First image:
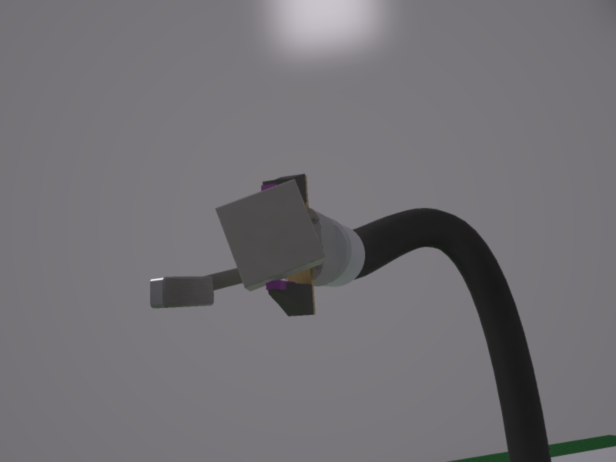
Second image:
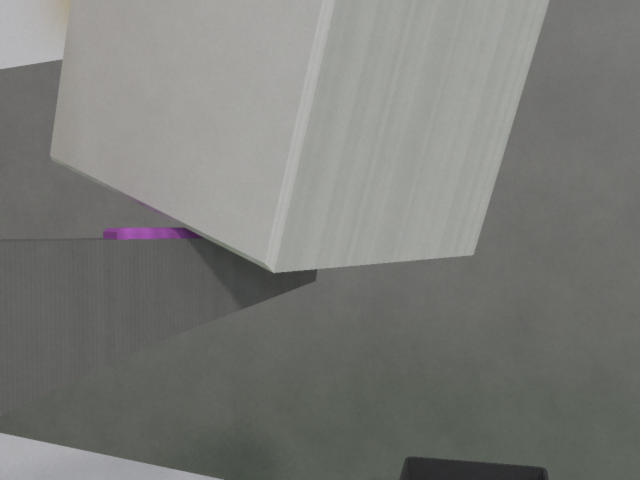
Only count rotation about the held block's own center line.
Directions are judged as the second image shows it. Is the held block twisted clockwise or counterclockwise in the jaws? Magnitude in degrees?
18 degrees clockwise
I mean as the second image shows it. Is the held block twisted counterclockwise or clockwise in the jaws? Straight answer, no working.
Clockwise
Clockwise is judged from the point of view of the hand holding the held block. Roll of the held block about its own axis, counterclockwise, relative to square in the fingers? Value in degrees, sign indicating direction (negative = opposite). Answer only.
-18
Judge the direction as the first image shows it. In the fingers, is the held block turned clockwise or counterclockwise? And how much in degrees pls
18 degrees counterclockwise
